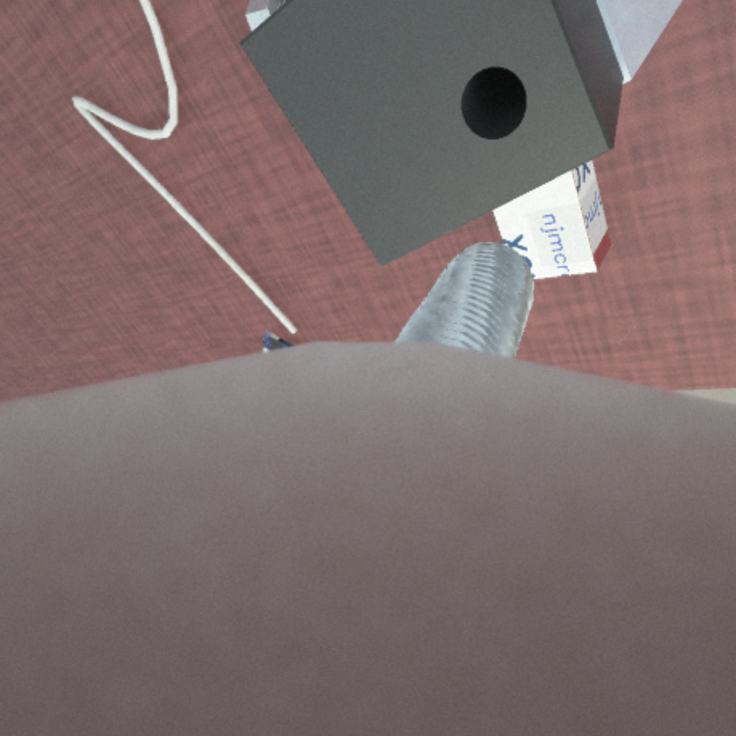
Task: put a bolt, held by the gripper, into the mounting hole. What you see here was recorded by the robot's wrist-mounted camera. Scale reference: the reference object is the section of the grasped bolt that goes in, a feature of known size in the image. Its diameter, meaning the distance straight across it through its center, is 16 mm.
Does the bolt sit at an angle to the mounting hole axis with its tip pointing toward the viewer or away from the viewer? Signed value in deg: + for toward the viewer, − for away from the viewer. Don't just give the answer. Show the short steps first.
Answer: If it were straight, the bolt would be seen about 31° from end-on
It's seen about 17° from end-on
Its tail end leans 31 - 17 = 14° toward the viewer, so its tip points away from the viewer
Answer: -14
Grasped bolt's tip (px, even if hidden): [488, 287]
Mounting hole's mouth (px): [493, 104]
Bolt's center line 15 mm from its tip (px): [474, 315]
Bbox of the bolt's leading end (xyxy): [447, 244, 531, 328]
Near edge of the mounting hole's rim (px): [506, 68]
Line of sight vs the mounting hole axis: 19 degrees
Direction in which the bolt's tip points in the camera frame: [0.28, -0.55, 0.79]
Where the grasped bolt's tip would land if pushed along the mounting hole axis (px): [545, 112]
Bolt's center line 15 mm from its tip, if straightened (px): [472, 336]
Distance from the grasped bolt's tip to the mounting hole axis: 13.1 mm
